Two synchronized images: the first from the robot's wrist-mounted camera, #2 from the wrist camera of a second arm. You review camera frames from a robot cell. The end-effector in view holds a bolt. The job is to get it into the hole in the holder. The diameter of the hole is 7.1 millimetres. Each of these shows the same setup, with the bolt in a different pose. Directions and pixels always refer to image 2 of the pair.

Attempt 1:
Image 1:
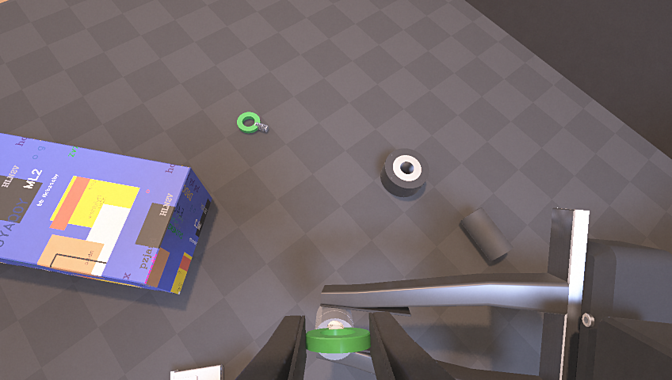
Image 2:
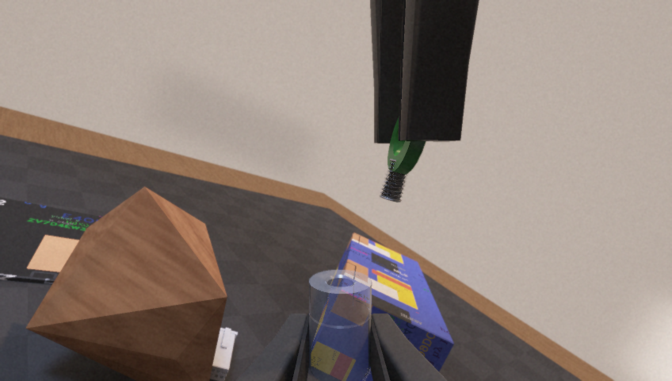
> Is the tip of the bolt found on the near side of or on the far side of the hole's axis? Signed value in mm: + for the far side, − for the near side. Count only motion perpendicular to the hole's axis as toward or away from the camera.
+2.4

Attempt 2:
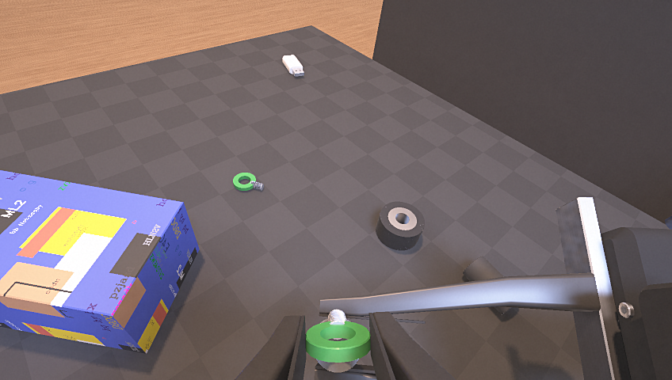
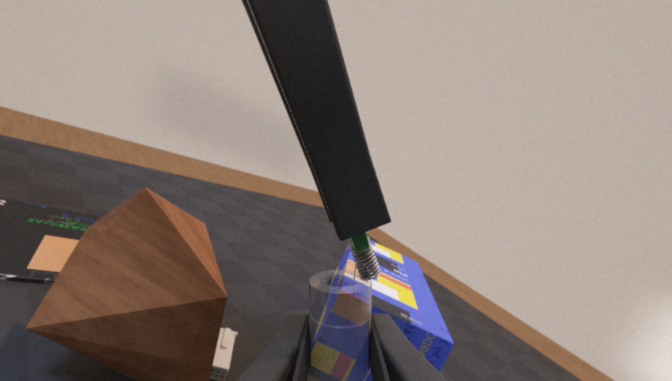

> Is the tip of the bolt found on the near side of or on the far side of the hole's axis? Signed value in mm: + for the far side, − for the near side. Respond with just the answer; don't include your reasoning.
+1.5
